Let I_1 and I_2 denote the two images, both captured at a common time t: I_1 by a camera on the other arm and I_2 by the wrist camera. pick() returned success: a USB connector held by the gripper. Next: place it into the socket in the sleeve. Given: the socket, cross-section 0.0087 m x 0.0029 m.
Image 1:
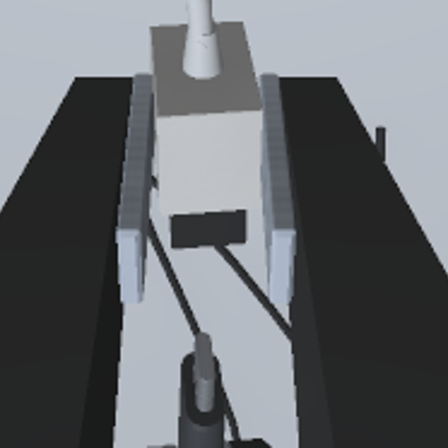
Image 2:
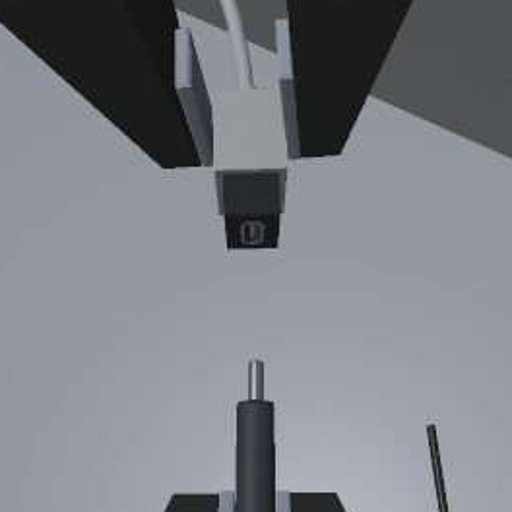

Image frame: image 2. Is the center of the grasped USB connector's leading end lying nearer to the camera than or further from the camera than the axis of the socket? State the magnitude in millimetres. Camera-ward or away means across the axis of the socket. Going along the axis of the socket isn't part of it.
nearer, 4.3 mm
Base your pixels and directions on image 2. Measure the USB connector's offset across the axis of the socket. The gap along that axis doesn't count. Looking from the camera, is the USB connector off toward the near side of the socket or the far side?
Near side
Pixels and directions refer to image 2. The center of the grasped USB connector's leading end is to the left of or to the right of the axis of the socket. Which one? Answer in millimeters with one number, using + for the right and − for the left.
-0.2
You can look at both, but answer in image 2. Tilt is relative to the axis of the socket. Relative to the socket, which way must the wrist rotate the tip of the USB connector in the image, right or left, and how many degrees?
Left, 2 degrees
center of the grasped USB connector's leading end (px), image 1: (204, 355)
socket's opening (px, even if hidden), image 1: (203, 203)
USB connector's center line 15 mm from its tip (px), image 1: (201, 420)
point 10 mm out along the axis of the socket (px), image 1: (203, 255)
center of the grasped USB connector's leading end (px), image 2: (255, 365)
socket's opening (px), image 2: (252, 233)
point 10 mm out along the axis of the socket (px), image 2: (254, 284)
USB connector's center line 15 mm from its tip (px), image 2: (255, 455)
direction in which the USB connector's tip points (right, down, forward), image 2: [0.00, -0.96, 0.27]
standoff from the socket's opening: 26.0 mm
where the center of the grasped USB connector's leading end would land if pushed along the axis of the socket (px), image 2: (251, 223)
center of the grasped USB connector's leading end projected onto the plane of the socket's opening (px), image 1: (204, 228)
